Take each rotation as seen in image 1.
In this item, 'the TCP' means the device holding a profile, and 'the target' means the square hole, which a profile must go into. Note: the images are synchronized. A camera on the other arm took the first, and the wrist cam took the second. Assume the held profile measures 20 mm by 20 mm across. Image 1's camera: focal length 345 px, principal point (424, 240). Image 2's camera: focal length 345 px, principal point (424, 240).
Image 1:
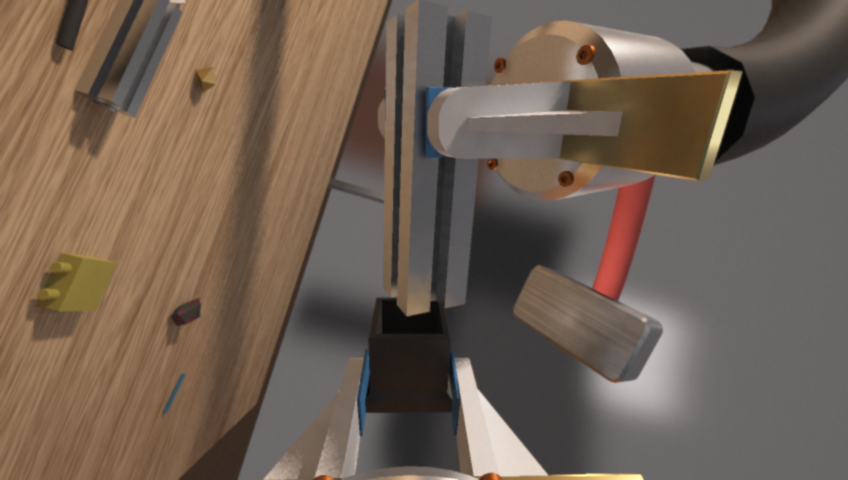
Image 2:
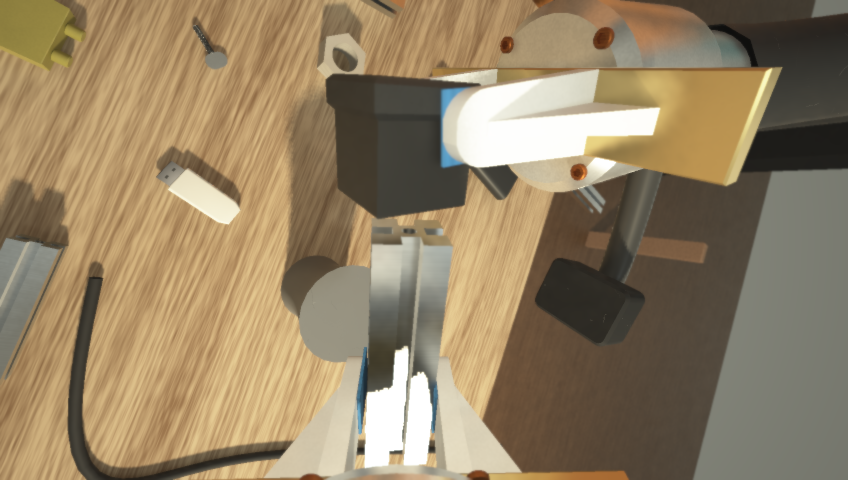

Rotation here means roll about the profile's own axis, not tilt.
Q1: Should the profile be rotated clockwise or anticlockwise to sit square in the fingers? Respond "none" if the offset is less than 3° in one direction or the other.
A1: Anticlockwise
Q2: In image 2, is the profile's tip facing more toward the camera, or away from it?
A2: Toward
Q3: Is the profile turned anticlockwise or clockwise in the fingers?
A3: Clockwise
